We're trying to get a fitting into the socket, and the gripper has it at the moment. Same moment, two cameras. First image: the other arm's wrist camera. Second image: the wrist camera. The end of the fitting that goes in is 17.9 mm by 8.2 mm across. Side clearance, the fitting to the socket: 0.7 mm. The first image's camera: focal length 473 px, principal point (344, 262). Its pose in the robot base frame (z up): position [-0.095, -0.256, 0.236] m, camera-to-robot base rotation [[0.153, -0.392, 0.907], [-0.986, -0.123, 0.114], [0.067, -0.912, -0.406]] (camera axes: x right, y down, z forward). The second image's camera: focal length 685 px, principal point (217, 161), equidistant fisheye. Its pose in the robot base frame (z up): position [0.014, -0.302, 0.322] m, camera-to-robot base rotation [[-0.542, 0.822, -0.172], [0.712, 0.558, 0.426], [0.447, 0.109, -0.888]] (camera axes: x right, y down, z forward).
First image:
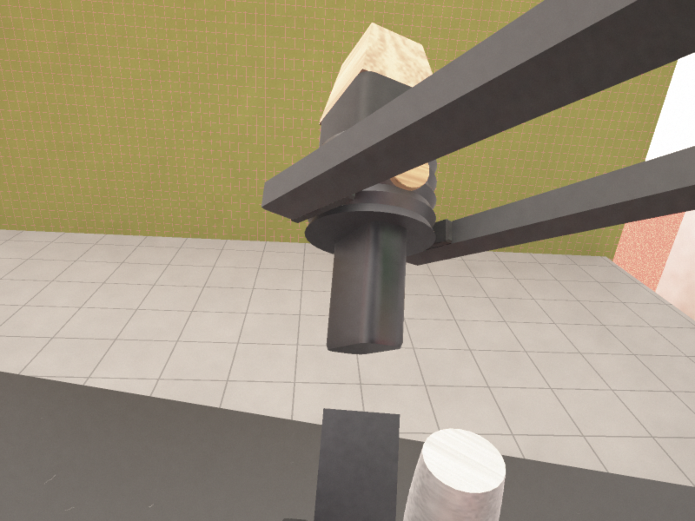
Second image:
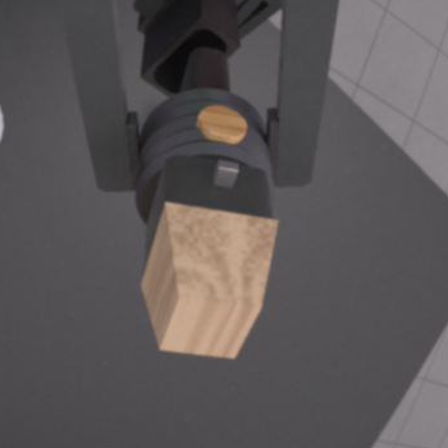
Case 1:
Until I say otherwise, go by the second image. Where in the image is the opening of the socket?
(189, 62)
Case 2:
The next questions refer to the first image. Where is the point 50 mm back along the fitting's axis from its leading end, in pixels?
(377, 109)
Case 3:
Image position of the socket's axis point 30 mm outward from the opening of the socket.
(371, 252)
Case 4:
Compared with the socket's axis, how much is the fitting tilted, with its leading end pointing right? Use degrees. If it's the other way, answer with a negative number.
0
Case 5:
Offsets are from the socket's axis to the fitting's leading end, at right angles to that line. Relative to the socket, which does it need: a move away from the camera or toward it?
away
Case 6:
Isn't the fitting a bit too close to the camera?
Yes
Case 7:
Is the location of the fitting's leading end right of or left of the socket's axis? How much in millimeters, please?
Left, 0.6 mm
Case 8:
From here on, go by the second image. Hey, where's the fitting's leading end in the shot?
(201, 81)
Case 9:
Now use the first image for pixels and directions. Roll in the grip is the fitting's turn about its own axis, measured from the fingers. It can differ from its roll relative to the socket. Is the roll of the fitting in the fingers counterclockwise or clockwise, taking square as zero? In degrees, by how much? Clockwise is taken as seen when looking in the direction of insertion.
Clockwise, 15 deg
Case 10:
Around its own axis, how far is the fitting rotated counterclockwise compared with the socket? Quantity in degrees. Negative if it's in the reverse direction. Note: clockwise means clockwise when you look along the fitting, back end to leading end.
28
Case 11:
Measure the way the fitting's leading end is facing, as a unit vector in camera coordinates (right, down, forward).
[-0.08, 0.95, -0.30]
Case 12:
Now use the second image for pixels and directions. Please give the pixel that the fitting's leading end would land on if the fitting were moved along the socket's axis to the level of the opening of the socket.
(200, 54)
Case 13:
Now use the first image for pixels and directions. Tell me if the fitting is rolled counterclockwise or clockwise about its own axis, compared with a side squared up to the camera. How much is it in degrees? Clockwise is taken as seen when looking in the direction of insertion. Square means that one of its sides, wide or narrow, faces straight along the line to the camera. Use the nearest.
Counterclockwise, 27 deg
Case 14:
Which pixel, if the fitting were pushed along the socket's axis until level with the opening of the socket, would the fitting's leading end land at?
(357, 411)
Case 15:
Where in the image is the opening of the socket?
(361, 411)
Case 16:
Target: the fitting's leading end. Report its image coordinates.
(361, 349)
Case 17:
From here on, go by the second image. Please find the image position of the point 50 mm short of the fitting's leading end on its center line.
(206, 258)
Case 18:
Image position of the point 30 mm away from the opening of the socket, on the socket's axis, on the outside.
(189, 146)
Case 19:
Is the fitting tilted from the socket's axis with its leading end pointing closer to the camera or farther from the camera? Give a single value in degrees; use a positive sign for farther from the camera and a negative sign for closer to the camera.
0
